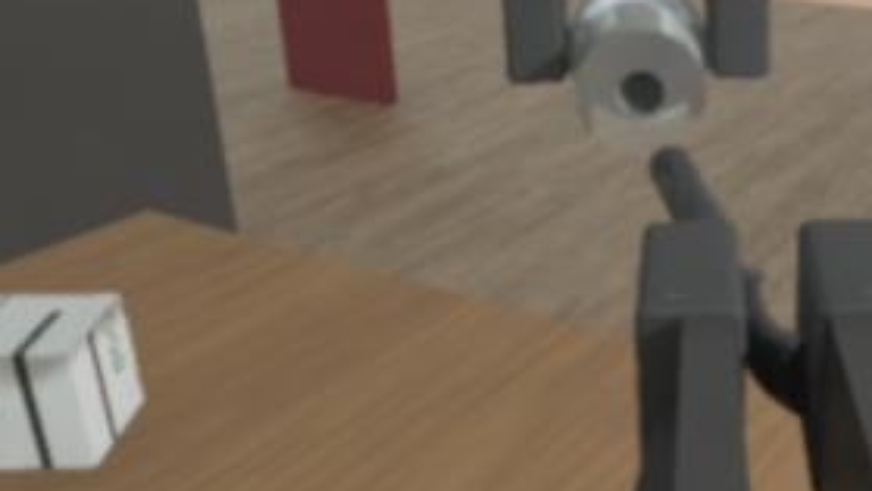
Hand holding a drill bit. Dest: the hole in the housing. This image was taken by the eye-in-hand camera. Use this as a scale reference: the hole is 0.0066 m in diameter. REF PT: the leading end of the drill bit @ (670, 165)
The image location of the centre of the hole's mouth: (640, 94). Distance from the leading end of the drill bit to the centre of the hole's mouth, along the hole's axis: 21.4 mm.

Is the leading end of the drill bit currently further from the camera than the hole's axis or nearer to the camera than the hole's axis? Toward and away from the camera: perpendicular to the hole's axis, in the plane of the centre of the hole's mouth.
further
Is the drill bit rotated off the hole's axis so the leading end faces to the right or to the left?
left
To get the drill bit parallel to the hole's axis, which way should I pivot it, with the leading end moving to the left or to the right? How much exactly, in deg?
right, 8°
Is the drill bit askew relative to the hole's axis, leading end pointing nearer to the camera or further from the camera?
further
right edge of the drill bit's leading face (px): (688, 163)
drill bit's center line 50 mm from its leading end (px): (765, 334)
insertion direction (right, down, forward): [-0.07, -0.50, 0.87]
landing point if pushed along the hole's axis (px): (663, 107)
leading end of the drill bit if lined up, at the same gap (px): (645, 151)
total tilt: 9°
